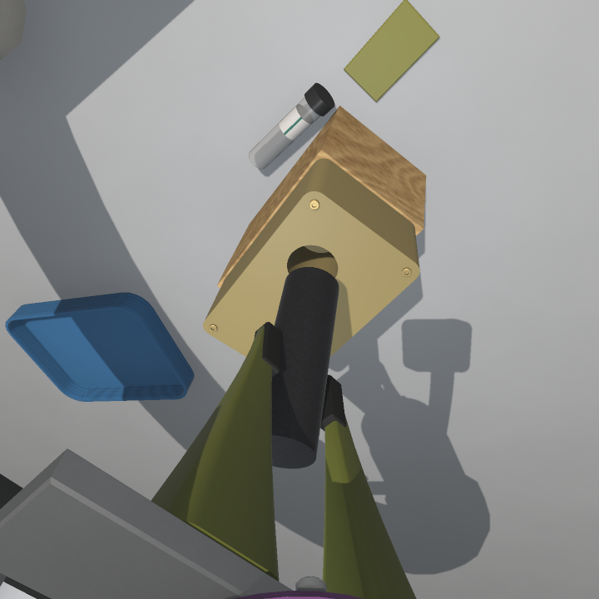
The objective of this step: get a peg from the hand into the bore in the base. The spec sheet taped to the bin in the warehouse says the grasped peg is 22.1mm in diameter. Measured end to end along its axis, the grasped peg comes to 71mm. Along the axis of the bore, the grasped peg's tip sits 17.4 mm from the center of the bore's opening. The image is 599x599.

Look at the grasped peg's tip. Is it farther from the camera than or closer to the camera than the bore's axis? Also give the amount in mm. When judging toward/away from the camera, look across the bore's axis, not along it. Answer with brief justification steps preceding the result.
Tip at (311, 286), bore at (312, 267)
Gap along the axis ≈ 17.4 mm
Pushed straight in, it lands at (316, 264)
Its miss has a component of 4.1 px closer to the camera
Scale that way ≈ 1.96 px/mm
Offset = 4.1 / 1.96 = 2.1 mm
Answer: Closer, 2.1 mm

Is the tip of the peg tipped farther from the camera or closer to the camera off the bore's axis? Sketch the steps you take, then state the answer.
If it were straight, the peg would be seen about 34° from end-on
It's seen about 47° from end-on
Its rear end leans 47 - 34 = 13° farther from the camera, so its tip points closer to the camera
Answer: Closer

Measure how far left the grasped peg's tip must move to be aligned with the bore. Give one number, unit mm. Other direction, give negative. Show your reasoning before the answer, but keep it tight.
Tip at (311, 286), bore at (312, 267)
Gap along the axis ≈ 17.4 mm
Pushed straight in, it lands at (316, 264)
Its miss has a component of 3.6 px right
Scale that way ≈ 2.31 px/mm
Offset = 3.6 / 2.31 = 1.6 mm
Answer: 1.6
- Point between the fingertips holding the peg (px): (299, 359)
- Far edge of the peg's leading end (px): (307, 304)
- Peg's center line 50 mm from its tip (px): (291, 393)
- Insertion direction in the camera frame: [0.14, -0.57, 0.81]
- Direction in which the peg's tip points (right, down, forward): [0.15, -0.73, 0.67]
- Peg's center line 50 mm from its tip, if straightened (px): (293, 373)
